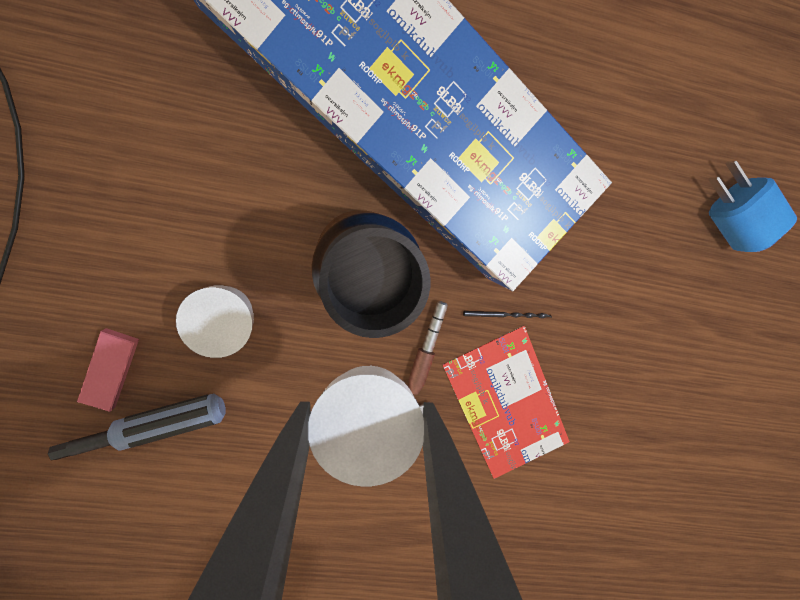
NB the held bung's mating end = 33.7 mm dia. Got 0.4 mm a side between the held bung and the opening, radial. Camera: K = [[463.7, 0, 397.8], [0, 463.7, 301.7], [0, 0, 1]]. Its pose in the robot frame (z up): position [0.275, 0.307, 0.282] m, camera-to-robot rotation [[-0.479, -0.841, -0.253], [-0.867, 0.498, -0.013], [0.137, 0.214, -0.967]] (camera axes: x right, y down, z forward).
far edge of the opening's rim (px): (387, 328)
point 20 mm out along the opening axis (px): (381, 295)
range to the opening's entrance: 16.7 cm
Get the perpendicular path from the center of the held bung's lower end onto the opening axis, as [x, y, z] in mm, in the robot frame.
[34.4, -23.6, 0.0]
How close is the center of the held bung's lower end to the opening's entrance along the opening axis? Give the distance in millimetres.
Unclear from nearly end-on: about 0 to 16 mm. A look from the side would help.
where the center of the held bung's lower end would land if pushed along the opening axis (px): (366, 392)
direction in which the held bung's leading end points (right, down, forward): [-0.04, -0.13, 0.99]
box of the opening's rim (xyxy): [327, 236, 422, 330]
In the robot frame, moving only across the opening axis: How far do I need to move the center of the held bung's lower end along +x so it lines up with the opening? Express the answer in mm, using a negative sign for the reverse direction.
34.4
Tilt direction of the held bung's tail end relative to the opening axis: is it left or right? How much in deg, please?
left, 4 degrees
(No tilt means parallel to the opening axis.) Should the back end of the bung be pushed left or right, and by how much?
Right, 4°
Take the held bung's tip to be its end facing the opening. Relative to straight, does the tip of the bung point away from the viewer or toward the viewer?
away
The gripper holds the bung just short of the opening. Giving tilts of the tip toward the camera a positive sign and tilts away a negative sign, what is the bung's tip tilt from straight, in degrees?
-6°
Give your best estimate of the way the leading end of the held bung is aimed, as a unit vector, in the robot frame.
[-0.13, -0.04, -0.99]
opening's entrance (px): (375, 284)
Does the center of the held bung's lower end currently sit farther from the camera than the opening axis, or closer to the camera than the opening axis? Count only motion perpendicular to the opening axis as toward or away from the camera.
farther
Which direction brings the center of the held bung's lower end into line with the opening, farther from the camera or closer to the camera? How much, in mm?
closer, 39.3 mm
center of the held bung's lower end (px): (368, 405)
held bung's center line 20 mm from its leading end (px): (366, 427)
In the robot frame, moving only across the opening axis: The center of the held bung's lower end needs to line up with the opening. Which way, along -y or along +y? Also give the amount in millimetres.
-y, 23.6 mm
